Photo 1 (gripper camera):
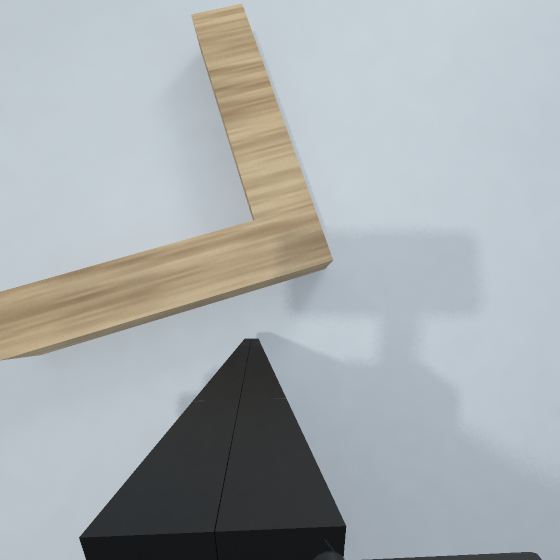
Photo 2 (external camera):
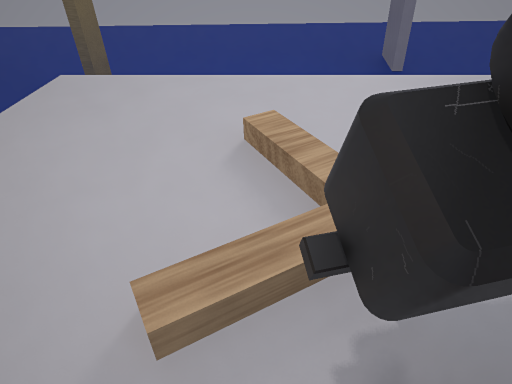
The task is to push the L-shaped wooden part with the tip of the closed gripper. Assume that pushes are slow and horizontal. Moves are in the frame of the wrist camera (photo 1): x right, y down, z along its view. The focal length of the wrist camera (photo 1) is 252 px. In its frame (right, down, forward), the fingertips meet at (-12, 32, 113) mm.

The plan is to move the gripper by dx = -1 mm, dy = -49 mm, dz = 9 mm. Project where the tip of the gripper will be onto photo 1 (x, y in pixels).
(251, 244)

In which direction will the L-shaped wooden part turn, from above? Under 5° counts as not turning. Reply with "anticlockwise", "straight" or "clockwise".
anticlockwise

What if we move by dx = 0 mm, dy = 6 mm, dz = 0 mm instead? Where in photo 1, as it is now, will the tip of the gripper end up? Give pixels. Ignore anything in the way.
(252, 364)

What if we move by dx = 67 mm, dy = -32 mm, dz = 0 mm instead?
(401, 281)

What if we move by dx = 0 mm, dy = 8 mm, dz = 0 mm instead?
(252, 370)
